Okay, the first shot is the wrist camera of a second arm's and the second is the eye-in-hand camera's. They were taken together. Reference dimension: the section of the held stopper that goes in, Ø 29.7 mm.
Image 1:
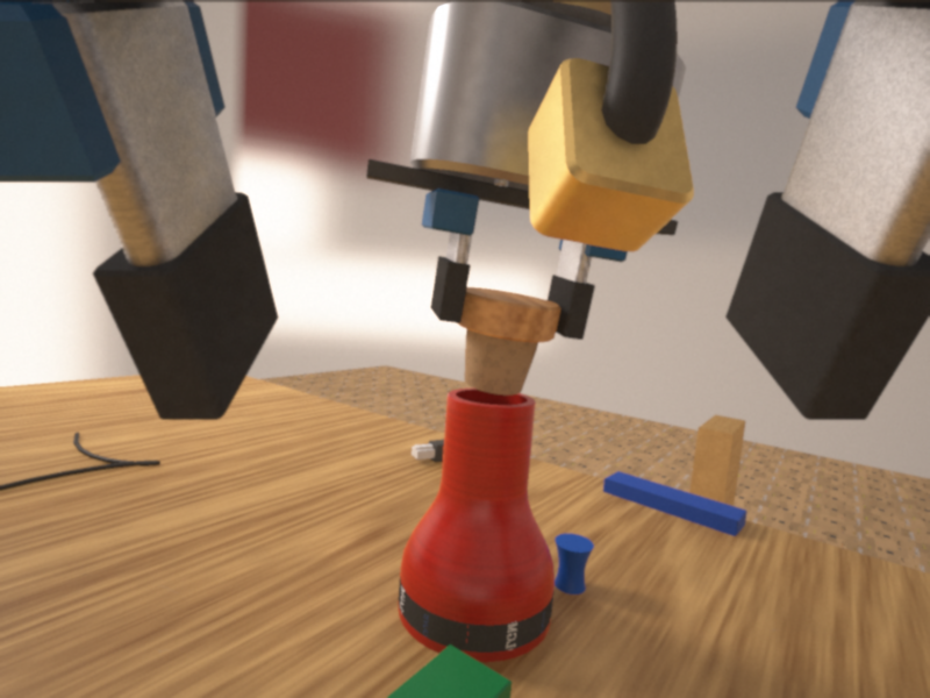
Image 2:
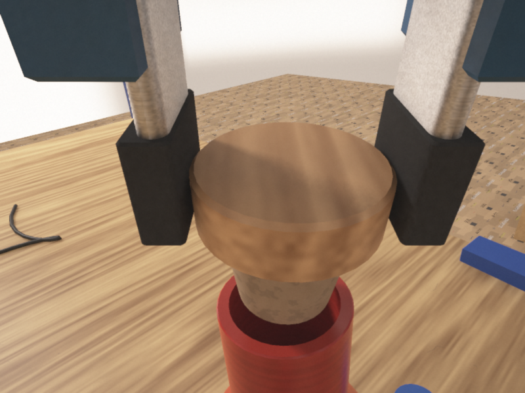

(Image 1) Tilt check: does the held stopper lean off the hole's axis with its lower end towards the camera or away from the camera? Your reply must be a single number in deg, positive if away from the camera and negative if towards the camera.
+6
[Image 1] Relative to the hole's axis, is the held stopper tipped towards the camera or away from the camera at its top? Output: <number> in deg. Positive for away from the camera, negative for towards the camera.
-6
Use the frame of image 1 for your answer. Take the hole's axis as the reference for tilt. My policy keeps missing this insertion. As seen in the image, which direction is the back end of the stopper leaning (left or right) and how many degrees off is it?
Right, 6 degrees
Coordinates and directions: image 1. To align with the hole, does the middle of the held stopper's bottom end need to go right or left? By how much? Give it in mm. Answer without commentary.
Left, 0.2 mm
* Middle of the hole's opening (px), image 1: (491,396)
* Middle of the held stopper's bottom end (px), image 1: (493,384)
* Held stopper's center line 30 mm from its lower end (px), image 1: (506,314)
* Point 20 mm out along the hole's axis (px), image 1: (495,349)
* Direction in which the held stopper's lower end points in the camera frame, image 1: [-0.17, 0.96, 0.22]
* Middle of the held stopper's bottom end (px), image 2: (284,284)
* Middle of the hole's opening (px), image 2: (284,298)
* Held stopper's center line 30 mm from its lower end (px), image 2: (289,191)
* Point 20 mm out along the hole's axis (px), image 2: (280,238)
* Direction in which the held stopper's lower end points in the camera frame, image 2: [0.00, 0.82, 0.58]
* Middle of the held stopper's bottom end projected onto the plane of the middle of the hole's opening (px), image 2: (284,298)
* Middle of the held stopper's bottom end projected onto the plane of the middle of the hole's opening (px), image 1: (492,396)
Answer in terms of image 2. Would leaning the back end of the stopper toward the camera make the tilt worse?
Yes
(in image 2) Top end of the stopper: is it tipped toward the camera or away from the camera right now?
toward
